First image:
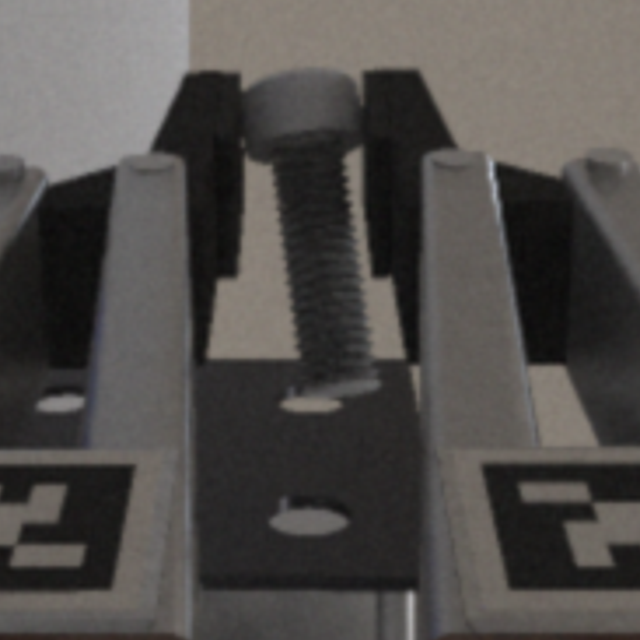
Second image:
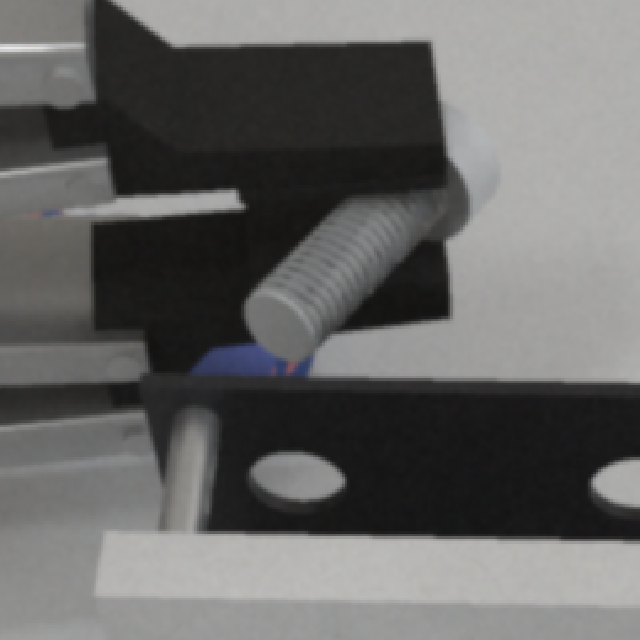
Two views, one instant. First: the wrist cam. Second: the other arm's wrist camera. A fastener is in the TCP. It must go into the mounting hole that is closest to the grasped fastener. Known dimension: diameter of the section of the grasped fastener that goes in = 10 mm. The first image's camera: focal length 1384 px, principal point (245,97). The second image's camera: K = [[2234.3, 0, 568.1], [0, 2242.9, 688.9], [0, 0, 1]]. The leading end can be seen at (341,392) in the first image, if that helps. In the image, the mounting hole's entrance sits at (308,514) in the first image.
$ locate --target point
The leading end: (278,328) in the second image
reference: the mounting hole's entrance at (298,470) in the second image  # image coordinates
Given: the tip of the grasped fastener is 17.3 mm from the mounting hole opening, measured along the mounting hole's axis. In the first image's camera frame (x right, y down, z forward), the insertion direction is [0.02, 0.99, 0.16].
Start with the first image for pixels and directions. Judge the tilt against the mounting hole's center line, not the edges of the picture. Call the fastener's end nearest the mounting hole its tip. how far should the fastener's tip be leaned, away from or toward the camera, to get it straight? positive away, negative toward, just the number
+27°
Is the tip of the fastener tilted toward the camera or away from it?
toward
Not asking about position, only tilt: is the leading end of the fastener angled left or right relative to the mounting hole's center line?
Right
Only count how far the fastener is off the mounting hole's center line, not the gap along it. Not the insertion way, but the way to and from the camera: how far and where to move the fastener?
3.4 mm farther from the camera
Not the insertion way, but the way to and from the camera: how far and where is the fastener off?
3.4 mm too close to the camera
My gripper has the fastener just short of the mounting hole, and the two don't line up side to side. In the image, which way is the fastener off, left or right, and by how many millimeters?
Right, 4.1 mm
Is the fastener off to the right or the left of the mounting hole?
It's off to the right.
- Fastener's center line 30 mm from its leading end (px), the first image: (307,154)
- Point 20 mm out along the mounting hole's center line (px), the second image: (313,335)
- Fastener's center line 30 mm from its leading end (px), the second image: (412,190)
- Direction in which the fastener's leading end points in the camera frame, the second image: [-0.47, 0.66, -0.58]
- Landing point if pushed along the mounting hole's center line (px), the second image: (263,446)
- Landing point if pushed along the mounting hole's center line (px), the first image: (342,527)
